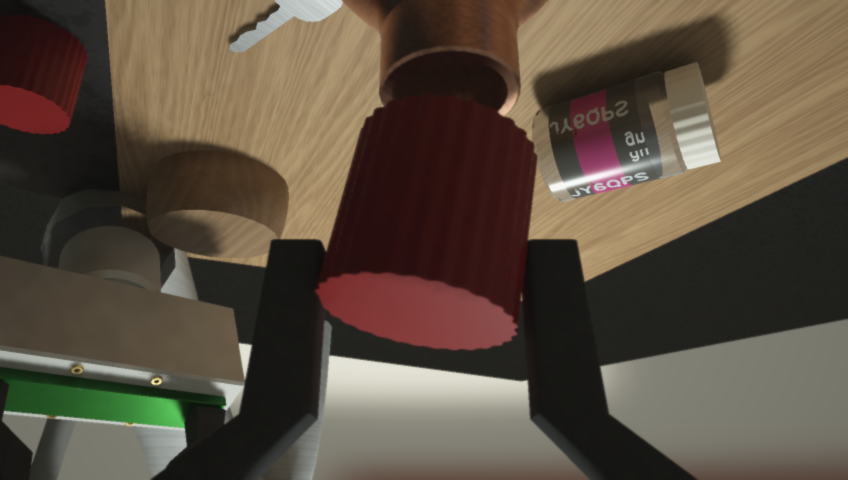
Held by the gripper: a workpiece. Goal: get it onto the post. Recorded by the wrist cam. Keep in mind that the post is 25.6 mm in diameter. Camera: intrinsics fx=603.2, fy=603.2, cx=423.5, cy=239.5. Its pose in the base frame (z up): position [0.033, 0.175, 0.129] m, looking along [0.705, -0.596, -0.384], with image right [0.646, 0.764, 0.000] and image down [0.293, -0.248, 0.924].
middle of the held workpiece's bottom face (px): [447, 154]
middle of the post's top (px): [449, 96]
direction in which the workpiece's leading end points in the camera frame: [0.18, -0.88, 0.44]
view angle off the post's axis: 54 deg
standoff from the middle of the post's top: 11 mm
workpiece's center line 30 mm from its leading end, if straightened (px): [450, 319]
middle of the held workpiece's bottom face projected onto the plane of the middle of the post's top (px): [446, 102]
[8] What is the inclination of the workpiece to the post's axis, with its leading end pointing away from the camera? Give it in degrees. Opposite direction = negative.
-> 4
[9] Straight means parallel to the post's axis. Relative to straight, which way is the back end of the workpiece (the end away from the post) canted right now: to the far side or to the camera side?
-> Camera side
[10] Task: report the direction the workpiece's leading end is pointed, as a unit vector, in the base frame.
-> [0.17, 0.09, -0.98]
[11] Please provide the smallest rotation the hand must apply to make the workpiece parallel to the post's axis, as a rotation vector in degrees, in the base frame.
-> [-5, 10, 0]
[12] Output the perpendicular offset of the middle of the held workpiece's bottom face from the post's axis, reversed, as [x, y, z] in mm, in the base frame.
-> [-1.2, 1.7, 0.0]
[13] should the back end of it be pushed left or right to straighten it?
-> right
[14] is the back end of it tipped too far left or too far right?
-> left
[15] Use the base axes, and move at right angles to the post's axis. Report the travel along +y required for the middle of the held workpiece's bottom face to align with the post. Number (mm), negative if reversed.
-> 2
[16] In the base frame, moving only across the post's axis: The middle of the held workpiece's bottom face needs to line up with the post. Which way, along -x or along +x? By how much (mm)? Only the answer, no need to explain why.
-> -x, 1 mm
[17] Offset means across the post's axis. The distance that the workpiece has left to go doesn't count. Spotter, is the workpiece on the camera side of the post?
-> No
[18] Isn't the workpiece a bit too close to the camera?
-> No
